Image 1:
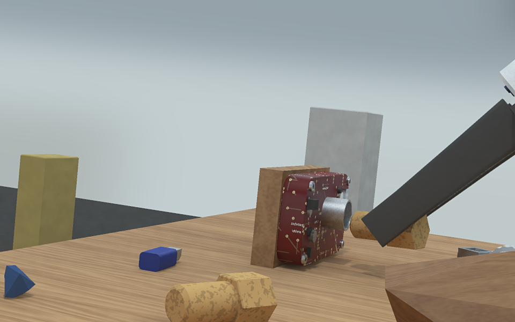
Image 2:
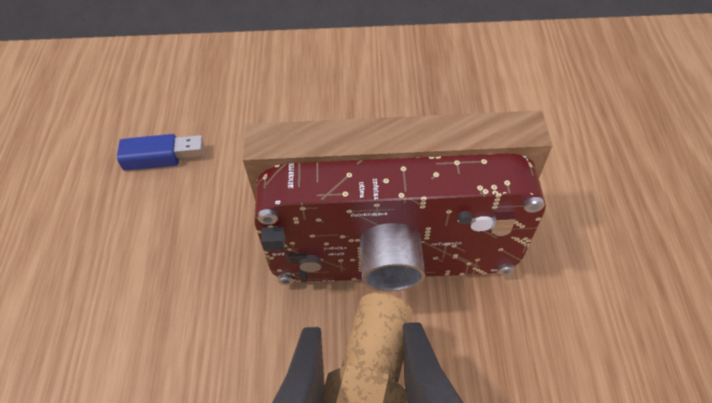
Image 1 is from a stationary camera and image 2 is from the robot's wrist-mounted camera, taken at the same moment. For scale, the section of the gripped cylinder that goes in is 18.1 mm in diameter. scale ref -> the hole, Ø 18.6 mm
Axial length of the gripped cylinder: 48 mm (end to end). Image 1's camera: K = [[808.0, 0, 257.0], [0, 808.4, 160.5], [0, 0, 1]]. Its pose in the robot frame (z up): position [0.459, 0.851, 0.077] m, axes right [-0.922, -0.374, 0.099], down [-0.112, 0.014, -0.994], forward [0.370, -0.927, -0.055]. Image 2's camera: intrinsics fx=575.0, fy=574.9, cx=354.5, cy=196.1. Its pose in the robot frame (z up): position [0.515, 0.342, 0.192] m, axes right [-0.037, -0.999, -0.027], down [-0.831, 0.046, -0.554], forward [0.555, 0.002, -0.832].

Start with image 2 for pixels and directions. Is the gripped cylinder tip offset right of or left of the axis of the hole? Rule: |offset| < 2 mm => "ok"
left

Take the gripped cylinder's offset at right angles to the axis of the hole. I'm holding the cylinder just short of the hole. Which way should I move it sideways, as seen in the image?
Right.

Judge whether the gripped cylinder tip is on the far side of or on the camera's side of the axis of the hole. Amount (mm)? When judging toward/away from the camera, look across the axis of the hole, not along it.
far side, 4.6 mm

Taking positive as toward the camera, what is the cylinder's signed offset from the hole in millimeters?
-4.6 mm

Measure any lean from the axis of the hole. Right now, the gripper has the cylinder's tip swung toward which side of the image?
Right

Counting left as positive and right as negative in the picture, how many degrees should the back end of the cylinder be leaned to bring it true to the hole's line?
-16°

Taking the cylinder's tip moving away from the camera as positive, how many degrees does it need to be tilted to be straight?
-5°

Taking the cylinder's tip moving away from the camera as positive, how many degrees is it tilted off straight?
5°

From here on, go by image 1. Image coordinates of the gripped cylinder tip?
(355, 224)

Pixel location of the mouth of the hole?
(347, 215)

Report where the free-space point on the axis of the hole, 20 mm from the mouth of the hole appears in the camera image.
(377, 219)

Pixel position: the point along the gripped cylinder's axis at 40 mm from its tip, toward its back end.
(410, 230)

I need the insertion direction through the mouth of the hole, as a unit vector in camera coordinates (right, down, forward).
[-0.92, -0.11, 0.37]

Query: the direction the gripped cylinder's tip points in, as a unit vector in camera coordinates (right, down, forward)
[-0.78, -0.05, 0.62]

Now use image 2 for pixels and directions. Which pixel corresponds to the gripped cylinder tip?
(387, 302)

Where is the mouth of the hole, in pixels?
(393, 278)

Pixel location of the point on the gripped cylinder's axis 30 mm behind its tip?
(366, 389)

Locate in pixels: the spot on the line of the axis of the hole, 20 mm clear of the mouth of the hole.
(398, 336)

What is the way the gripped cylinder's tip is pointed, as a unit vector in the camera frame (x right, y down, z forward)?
[0.25, -0.77, 0.58]

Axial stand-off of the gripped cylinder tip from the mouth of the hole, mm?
6.5 mm

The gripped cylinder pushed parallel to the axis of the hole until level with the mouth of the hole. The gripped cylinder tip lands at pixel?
(386, 284)

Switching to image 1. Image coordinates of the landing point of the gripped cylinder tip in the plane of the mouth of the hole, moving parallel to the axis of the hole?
(346, 222)
